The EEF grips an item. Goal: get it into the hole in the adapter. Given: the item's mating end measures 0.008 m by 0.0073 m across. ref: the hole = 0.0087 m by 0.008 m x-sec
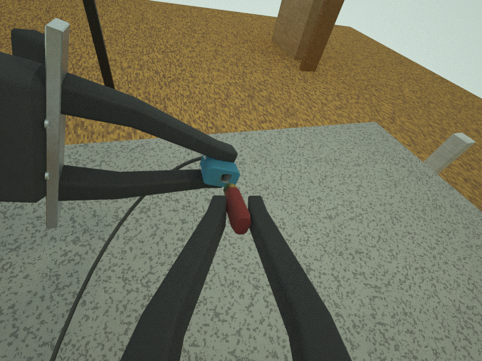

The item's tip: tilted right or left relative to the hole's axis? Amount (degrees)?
0°

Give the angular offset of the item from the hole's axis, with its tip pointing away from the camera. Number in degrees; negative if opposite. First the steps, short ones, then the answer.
Tip at (228, 187)
30 mm back along its center line: (236, 209)
If it were straight, that would be at (239, 216)
The difference has a component of 6.7 px towards the camera
At about 1.02 px/mm, that's 6.7 / 1.02 = 6.6 mm
Its tail end leans asin(6.6 / 30) = 13° that way, so its tip points away from the camera
=> +13

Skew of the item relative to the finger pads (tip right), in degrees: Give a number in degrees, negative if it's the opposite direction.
-11
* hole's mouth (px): (225, 178)
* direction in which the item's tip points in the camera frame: [-0.21, -0.44, 0.87]
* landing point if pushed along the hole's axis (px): (225, 178)
